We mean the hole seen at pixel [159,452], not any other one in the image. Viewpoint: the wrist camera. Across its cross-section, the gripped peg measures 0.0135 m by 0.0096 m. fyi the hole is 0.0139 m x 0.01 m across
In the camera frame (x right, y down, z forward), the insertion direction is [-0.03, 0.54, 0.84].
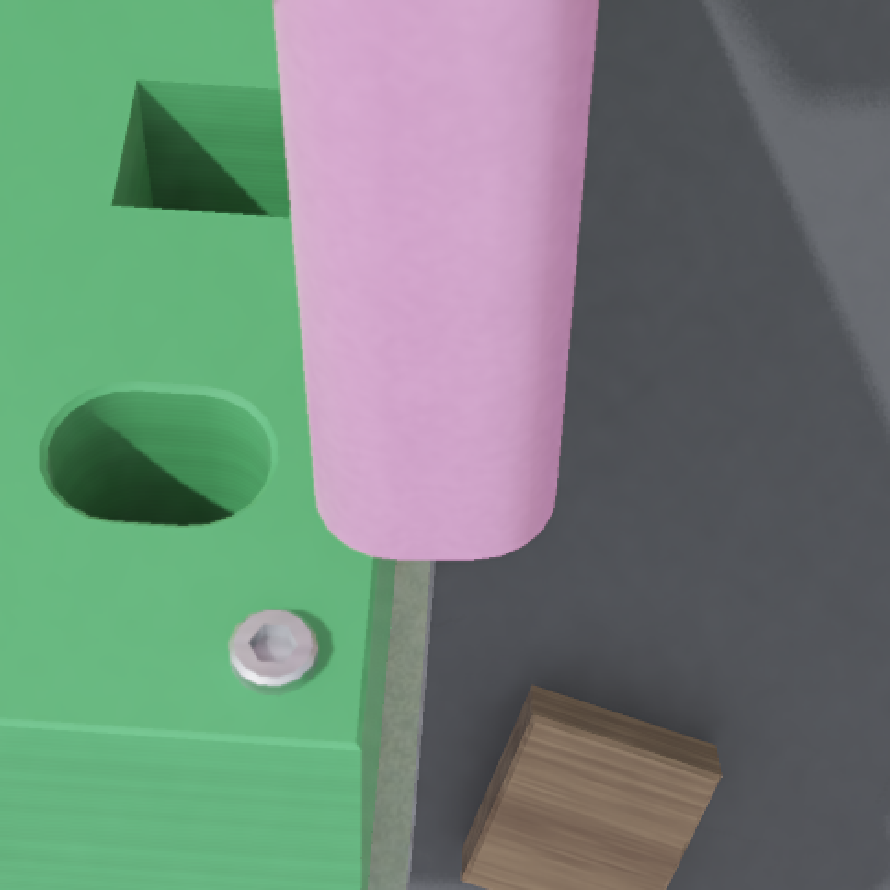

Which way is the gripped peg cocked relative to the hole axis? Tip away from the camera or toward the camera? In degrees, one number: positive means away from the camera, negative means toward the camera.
-2
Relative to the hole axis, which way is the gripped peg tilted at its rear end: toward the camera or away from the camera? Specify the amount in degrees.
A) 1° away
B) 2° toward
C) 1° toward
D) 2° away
D
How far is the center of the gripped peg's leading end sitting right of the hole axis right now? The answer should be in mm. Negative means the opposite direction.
16.1
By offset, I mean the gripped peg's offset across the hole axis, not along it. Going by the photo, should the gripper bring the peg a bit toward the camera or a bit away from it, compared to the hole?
A bit away from the camera, 9.6 mm.
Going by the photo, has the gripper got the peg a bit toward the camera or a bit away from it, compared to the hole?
A bit toward the camera, 9.6 mm.
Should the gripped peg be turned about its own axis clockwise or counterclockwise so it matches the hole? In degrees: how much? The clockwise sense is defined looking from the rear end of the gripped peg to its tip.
3° clockwise
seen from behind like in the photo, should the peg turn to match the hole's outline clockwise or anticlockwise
clockwise
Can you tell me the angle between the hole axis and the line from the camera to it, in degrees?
36
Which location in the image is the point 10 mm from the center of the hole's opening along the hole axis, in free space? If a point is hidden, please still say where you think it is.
(144, 351)
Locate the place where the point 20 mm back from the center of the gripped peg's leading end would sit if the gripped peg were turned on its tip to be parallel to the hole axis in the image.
(449, 256)
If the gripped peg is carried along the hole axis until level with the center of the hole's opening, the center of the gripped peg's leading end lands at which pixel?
(431, 570)
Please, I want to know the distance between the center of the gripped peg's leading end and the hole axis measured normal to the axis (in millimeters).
18.8
